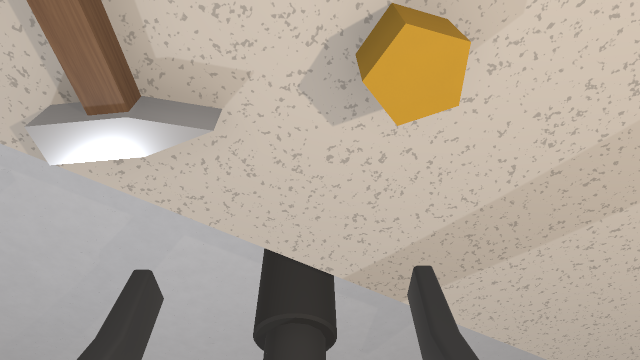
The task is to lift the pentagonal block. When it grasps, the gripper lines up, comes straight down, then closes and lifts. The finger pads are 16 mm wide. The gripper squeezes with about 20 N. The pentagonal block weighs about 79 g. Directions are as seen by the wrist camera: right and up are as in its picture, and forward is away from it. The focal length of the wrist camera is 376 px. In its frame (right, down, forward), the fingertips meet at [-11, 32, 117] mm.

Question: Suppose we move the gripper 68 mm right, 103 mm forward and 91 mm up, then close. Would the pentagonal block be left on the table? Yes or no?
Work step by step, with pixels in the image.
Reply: Open fingertips: [351, 79] and [484, 78]
Their height above the table: 23 mm
Way in: clear.
The fingers overlap it by 19 mm from their tips.
Width at the pads: 50 mm
Once gripped, the pads press on it about 20° from head-on.
Weight: about 79 g
Center of mass: [410, 63], 8 mm horizontally from the middle of where it's gripped
The pads can hold that.
Answer: No
